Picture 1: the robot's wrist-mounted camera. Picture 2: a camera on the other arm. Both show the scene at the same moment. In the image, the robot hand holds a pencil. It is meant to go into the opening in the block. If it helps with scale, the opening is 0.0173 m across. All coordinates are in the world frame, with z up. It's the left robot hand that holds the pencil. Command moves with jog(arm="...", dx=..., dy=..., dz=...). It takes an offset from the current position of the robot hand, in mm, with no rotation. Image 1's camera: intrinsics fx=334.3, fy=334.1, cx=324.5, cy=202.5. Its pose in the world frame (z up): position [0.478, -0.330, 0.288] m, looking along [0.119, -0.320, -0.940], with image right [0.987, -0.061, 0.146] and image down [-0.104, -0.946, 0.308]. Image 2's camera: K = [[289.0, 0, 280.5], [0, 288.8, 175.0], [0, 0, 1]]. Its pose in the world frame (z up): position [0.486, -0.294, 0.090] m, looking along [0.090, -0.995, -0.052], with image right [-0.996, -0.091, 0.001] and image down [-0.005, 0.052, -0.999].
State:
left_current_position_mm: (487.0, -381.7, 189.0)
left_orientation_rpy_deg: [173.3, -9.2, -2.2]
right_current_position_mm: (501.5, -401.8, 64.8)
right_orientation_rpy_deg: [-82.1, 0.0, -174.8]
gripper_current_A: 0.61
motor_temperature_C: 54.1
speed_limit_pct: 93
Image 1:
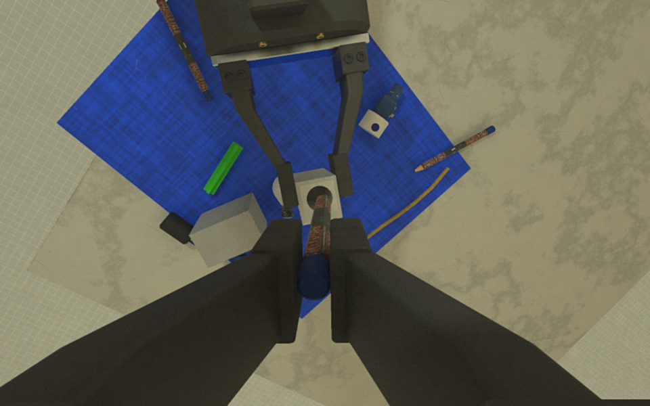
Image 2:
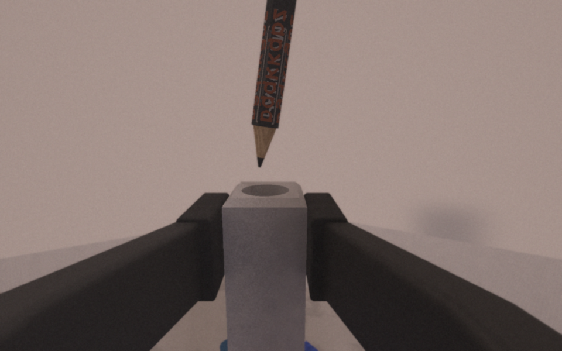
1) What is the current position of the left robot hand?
(487.0, -381.7, 189.0)
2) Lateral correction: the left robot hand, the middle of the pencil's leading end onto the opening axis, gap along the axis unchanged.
jog(arm="left", dx=-1.7, dy=-2.4, dz=0.3)
